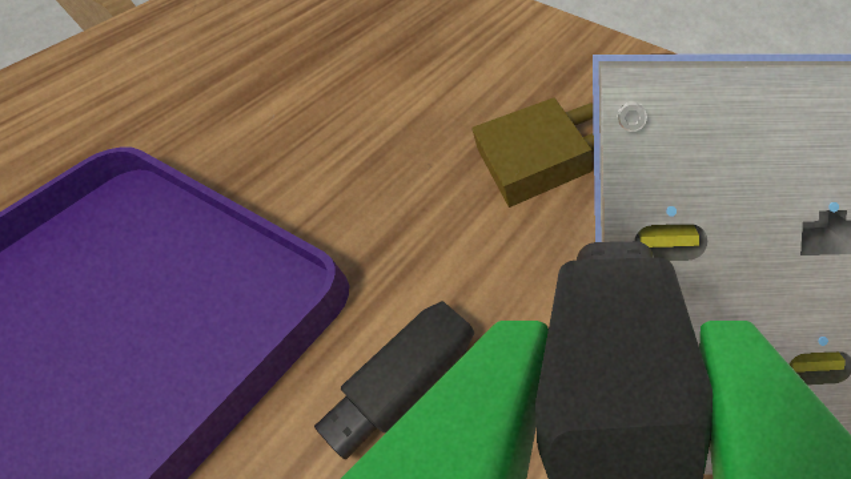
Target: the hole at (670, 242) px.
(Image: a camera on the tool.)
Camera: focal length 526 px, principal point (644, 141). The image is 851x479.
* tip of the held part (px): (615, 259)
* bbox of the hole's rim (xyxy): [634, 224, 707, 261]
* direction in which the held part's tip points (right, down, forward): [-0.08, -0.20, 0.98]
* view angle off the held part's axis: 24 degrees
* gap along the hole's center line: 5.0 mm
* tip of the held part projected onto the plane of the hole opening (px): (614, 249)
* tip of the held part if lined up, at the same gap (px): (674, 253)

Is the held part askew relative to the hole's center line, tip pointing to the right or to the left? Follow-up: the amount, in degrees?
0 degrees

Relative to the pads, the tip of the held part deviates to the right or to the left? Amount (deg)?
left, 5 degrees
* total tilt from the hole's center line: 0 degrees
